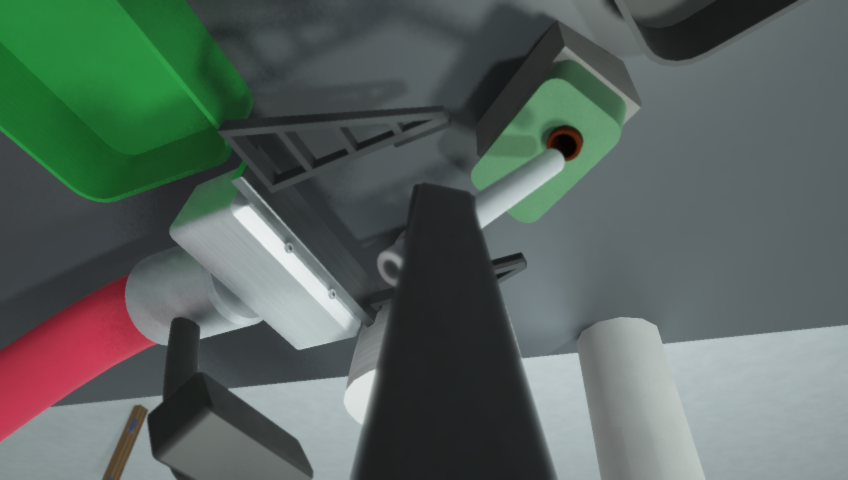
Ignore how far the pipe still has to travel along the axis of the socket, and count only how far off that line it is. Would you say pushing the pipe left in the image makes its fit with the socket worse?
Yes
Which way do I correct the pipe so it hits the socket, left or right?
right
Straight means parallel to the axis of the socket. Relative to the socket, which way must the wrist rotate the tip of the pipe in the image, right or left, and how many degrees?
Left, 15 degrees
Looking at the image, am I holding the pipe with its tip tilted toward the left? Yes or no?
No
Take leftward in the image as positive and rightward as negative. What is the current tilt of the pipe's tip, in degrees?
-15°
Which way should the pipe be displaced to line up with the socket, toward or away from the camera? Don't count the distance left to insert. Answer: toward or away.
toward
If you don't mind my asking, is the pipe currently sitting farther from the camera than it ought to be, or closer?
farther
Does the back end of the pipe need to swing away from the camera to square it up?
Yes
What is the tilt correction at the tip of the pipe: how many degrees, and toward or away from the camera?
2° toward the camera
